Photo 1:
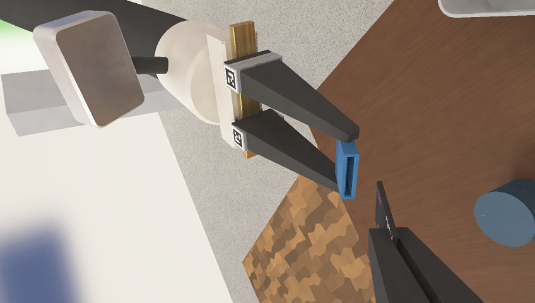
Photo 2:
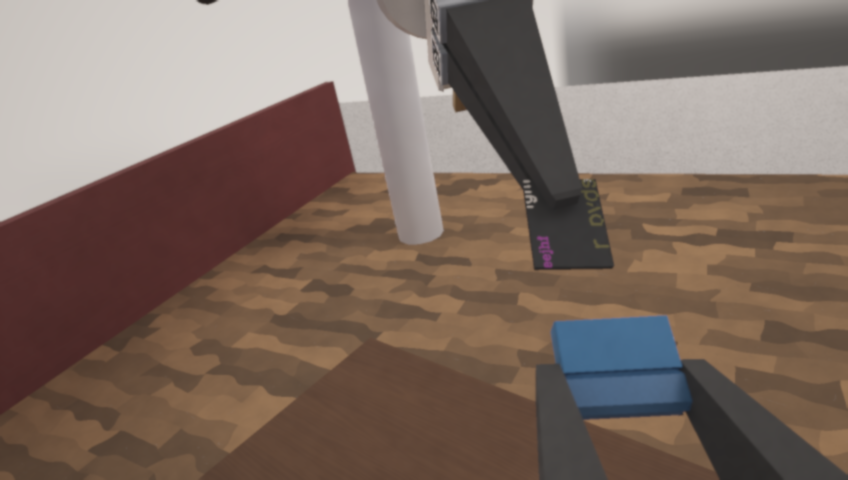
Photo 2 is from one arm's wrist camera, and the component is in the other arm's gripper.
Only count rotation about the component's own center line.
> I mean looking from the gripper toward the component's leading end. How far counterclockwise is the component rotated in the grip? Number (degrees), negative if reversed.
4.4

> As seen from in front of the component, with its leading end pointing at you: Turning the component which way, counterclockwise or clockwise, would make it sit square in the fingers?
counterclockwise

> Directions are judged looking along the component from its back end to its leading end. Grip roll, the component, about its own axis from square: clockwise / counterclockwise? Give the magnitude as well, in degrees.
counterclockwise, 4.4°

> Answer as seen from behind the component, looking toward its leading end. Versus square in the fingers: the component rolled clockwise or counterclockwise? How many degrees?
counterclockwise, 4.4°
